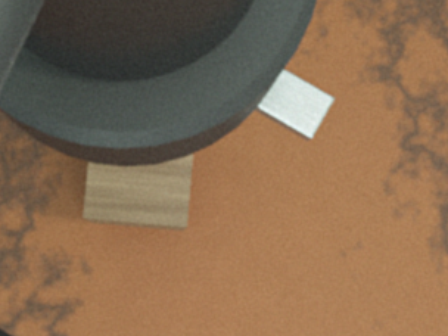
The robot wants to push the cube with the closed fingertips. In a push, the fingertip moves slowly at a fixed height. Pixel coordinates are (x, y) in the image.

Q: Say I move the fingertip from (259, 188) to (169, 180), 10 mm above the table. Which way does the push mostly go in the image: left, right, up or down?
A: left

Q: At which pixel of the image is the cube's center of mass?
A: (140, 176)

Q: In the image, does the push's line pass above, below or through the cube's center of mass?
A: Through it

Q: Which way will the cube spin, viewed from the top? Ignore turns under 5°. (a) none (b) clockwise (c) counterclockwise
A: a
